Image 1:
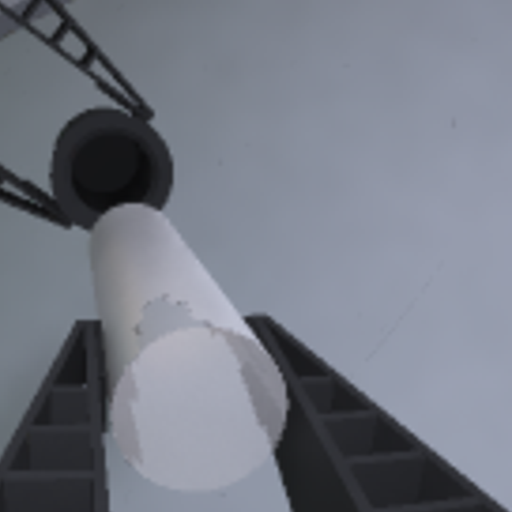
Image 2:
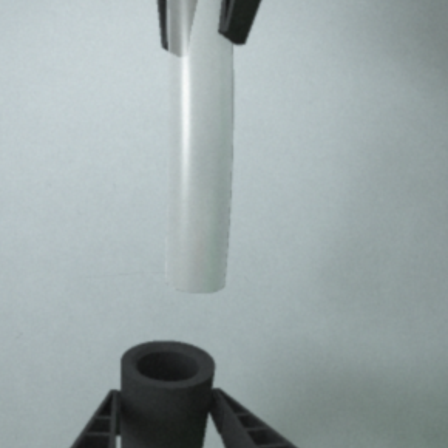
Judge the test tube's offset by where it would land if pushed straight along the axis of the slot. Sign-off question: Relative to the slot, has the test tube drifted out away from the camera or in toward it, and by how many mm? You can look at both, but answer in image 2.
Out away from the camera, 15.5 mm
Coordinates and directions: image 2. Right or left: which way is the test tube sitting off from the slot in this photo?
right
